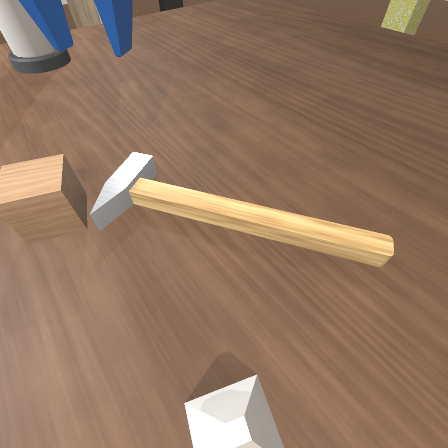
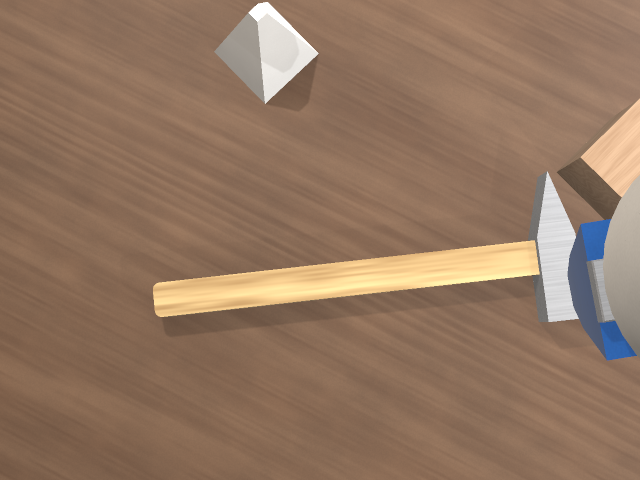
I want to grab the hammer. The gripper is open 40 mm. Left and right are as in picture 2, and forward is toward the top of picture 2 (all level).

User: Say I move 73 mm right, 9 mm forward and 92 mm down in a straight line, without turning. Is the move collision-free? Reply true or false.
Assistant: true
